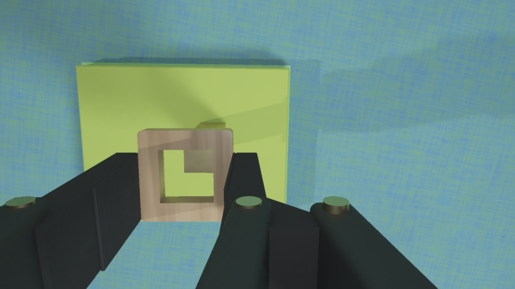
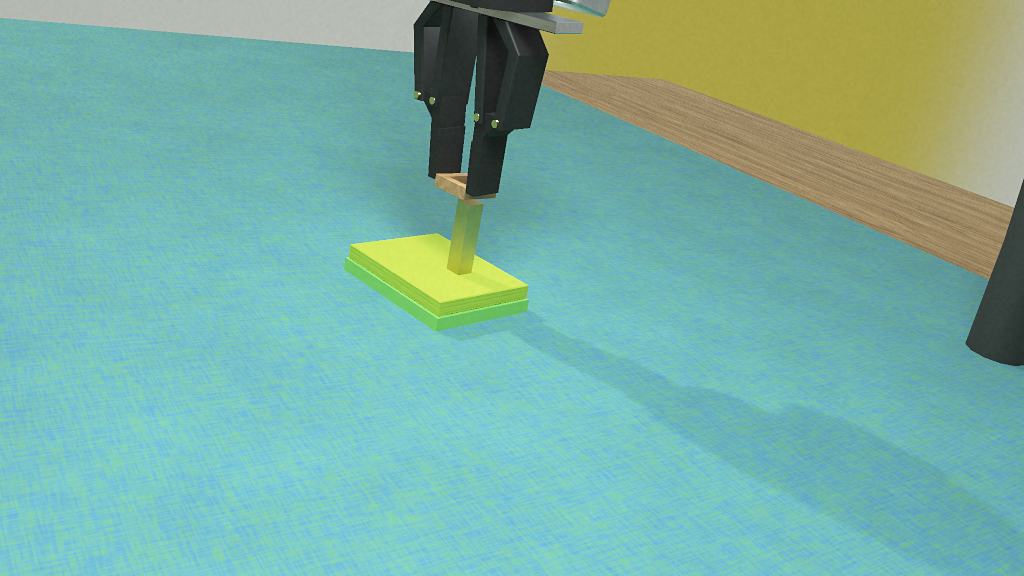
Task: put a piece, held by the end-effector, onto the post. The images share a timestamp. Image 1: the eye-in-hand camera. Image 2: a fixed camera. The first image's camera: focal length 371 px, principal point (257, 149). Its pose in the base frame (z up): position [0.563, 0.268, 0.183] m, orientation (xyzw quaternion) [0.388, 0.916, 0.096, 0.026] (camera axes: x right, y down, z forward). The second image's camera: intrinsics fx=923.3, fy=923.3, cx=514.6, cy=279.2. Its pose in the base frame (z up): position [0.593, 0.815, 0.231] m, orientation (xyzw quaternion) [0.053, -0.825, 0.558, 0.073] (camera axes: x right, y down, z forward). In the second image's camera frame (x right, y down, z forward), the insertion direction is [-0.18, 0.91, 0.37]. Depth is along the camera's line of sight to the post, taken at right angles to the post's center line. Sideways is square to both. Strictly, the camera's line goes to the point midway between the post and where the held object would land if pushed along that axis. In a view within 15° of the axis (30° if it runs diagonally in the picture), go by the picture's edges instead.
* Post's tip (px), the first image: (200, 156)
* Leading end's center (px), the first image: (190, 171)
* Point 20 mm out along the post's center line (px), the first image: (192, 171)
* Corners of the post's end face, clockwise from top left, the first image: (183, 139), (217, 139), (218, 173), (184, 172)
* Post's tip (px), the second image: (470, 201)
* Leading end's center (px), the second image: (464, 191)
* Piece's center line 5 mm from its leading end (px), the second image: (466, 184)
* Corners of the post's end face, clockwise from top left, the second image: (458, 199), (471, 197), (483, 203), (469, 205)
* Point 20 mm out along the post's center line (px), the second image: (476, 170)
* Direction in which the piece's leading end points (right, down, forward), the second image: [-0.21, 0.92, 0.33]
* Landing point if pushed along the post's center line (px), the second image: (463, 200)
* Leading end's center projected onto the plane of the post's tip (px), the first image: (192, 167)
